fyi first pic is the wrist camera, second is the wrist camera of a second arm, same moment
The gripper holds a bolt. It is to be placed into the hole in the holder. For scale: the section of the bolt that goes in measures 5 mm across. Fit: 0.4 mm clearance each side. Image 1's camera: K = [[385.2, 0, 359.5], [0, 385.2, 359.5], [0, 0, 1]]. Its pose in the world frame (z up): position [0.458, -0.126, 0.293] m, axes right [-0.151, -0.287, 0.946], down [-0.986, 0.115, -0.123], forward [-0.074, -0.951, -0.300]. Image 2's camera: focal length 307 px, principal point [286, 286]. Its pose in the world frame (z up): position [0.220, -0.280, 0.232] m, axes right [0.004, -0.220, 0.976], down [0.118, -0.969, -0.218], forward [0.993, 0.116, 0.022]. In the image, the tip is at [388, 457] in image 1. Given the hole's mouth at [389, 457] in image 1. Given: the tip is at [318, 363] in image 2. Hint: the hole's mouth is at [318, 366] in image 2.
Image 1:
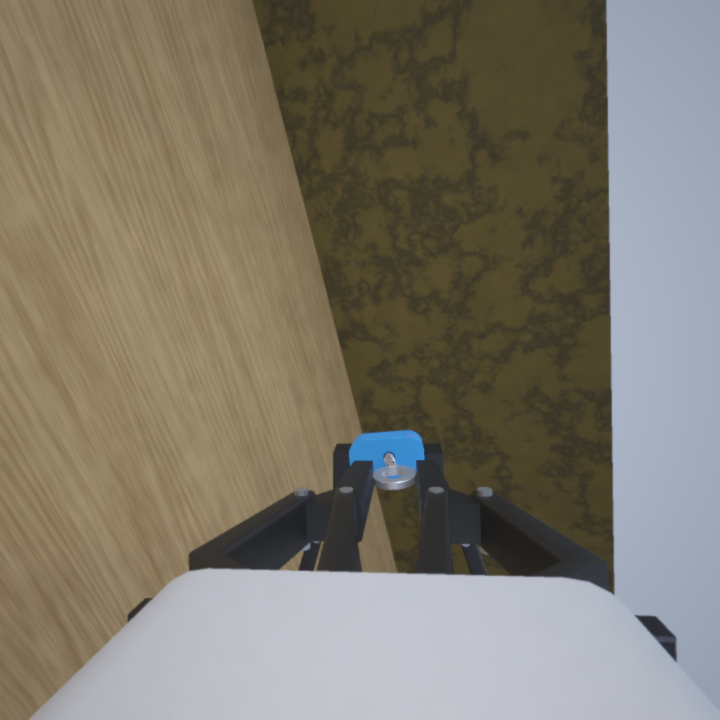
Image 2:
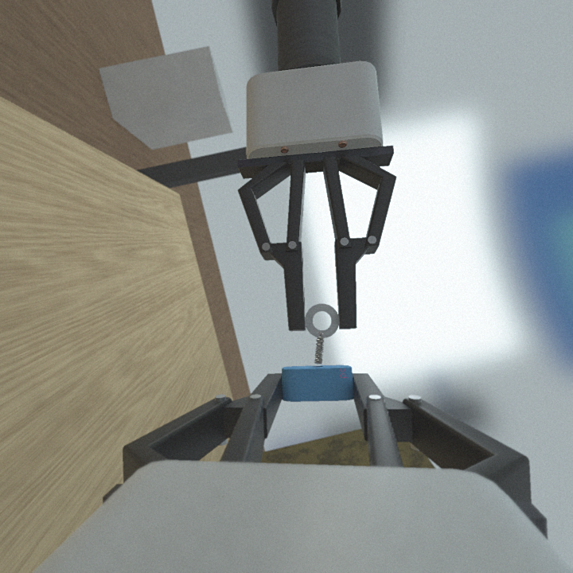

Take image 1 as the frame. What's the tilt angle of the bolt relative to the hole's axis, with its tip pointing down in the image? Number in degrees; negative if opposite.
-4

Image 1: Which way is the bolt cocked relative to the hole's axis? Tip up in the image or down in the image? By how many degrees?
Up, 4°
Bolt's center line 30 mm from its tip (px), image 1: [396, 482]
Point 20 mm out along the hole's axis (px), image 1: [387, 468]
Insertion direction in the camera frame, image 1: [0.11, -0.01, 0.99]
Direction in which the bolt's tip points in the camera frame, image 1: [-0.03, -0.09, 1.00]
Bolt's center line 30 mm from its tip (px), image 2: [322, 309]
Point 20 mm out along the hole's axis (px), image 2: [316, 330]
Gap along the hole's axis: 1.6 mm
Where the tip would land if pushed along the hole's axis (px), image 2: [318, 366]
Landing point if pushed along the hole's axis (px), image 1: [389, 457]
